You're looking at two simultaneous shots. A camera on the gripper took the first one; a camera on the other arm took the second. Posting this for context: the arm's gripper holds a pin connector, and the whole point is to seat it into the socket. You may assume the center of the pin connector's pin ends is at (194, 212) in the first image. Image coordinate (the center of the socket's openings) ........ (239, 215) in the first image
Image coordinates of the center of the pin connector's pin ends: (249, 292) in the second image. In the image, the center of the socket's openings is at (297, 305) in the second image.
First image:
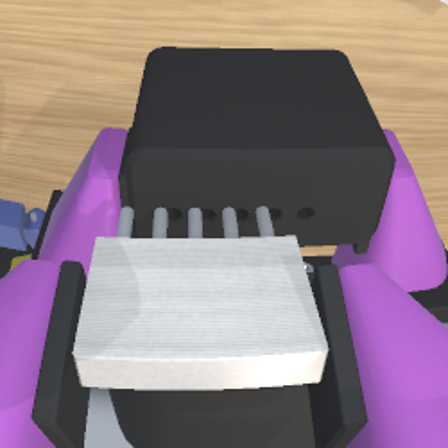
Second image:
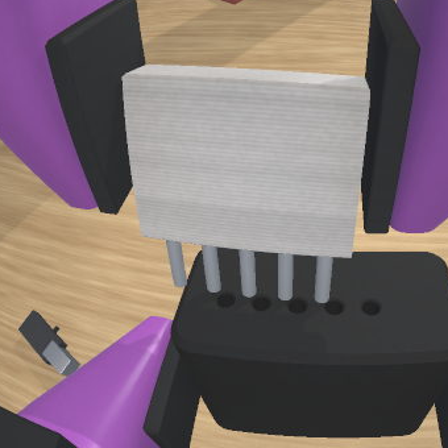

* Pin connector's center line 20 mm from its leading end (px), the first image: (198, 308)
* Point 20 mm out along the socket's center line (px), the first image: (247, 323)
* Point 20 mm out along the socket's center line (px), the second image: (294, 189)
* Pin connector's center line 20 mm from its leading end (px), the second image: (244, 163)
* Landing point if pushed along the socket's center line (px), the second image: (249, 294)
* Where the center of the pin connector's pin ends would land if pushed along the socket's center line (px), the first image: (194, 209)
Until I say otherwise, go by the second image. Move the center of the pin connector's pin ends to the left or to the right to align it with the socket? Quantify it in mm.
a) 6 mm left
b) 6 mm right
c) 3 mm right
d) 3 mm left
b
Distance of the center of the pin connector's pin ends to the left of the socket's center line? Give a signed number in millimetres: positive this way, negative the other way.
6
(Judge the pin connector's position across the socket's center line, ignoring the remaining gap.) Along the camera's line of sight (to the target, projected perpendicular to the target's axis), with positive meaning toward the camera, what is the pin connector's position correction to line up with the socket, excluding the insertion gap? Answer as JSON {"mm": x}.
{"mm": 2}
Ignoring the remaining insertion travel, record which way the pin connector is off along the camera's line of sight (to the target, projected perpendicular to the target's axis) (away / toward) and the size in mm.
Away, 2 mm
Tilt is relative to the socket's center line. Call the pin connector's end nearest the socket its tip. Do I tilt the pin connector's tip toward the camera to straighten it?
No.
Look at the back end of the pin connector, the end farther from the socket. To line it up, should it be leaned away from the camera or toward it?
Toward it
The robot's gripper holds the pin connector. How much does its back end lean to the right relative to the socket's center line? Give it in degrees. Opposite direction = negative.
3.4
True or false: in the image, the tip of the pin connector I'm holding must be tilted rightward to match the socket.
True
